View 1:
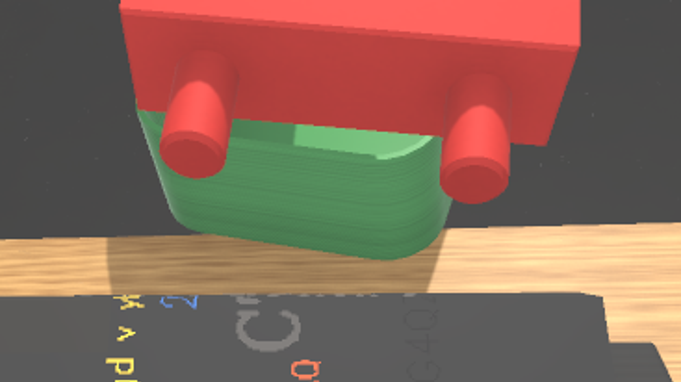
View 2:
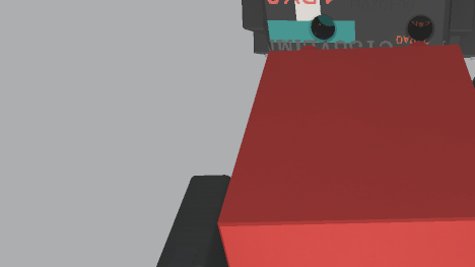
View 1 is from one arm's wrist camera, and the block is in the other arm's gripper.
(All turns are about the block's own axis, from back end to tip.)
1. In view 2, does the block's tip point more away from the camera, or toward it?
Away
